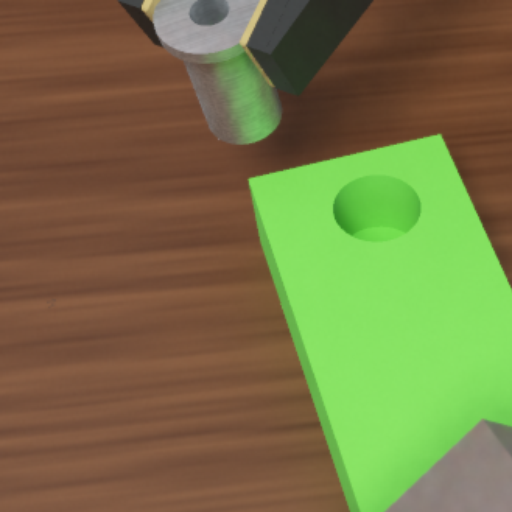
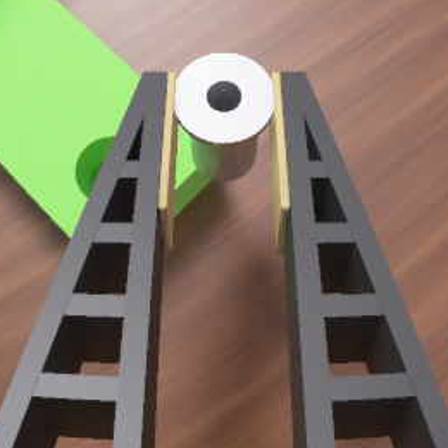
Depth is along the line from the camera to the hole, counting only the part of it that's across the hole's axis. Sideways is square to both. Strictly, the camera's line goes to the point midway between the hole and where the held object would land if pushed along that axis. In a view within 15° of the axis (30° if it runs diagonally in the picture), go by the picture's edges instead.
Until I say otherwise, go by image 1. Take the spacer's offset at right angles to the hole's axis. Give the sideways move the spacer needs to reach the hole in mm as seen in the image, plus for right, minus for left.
+20.6 mm
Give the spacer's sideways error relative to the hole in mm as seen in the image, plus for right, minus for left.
-20.6 mm
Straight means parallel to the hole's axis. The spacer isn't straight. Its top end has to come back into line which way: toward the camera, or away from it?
away
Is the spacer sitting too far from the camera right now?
Yes
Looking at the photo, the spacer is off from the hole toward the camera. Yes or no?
No
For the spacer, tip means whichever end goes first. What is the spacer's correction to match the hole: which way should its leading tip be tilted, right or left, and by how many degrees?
Left, 5.9 degrees
